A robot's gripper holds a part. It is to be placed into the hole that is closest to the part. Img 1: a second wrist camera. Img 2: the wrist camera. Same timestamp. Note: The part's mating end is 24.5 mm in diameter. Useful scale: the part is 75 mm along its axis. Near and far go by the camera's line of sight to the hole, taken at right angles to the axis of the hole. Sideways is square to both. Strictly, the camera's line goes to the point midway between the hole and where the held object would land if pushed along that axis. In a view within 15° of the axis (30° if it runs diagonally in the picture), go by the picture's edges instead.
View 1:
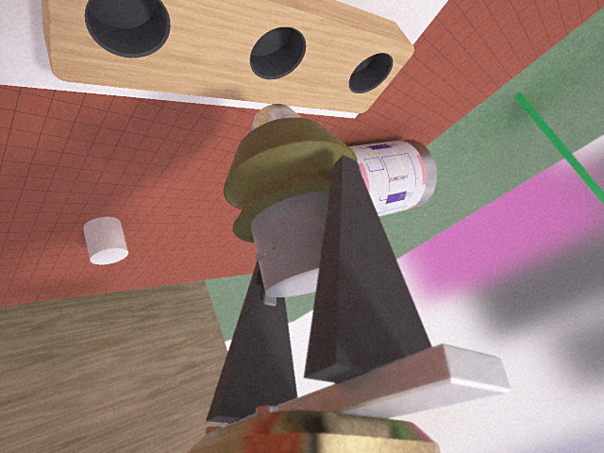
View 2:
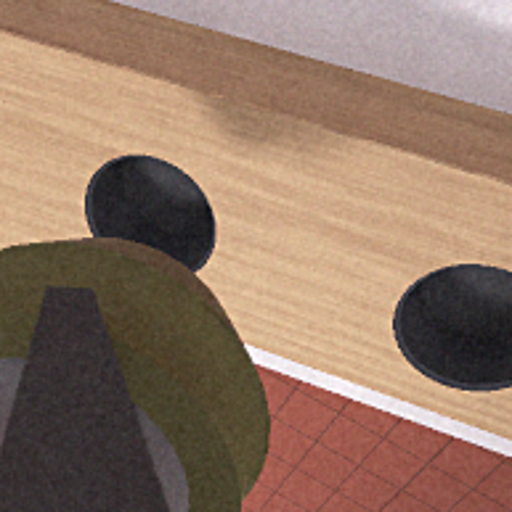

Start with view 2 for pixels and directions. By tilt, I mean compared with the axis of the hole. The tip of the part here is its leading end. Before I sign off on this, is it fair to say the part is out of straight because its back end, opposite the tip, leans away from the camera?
No
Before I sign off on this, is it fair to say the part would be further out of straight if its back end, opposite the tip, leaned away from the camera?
No
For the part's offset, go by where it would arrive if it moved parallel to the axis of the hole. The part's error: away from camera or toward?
Toward the camera.
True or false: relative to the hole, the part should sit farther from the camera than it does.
True
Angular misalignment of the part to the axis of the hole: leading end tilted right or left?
Left
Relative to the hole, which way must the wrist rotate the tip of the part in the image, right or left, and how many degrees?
Right, 4 degrees
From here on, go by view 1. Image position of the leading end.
(273, 117)
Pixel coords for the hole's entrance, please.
(278, 55)
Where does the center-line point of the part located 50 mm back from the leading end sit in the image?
(302, 219)
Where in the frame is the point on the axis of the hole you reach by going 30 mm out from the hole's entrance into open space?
(303, 101)
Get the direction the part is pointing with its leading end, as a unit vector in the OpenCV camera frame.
[-0.25, -0.91, 0.34]
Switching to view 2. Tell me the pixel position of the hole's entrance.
(148, 221)
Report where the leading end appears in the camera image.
(144, 294)
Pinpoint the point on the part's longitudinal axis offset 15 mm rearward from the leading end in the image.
(119, 343)
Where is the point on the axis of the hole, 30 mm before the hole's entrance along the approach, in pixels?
(83, 307)
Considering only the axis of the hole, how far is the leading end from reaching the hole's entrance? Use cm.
3.2 cm
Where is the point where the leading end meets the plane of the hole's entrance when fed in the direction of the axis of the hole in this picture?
(211, 199)
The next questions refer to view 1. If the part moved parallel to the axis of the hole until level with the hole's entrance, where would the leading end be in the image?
(249, 67)
